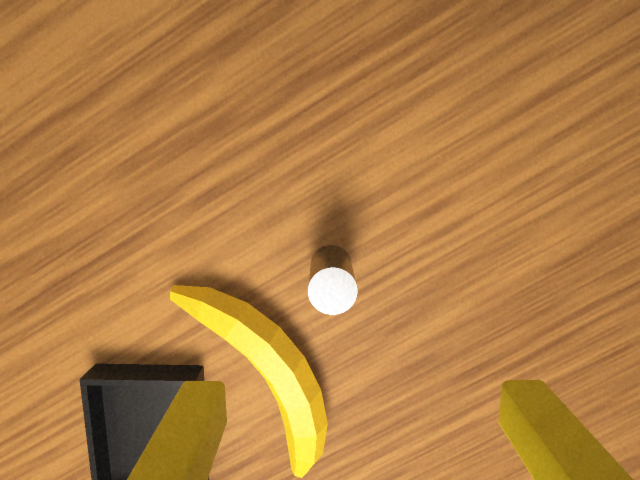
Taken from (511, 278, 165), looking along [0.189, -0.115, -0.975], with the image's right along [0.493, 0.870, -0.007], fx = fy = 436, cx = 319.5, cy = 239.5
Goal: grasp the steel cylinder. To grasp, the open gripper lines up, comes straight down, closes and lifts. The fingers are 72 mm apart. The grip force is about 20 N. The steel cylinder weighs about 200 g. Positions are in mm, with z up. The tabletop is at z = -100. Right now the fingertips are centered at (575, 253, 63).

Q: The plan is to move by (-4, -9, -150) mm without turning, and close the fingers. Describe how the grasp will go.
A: It's held firmly, and lifts cleanly.

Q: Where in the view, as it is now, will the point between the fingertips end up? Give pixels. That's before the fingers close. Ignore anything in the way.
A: (324, 257)

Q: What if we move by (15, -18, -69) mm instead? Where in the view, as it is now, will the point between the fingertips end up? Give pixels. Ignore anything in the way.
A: (328, 354)

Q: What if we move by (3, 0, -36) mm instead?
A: (357, 350)

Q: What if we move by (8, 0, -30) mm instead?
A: (366, 369)
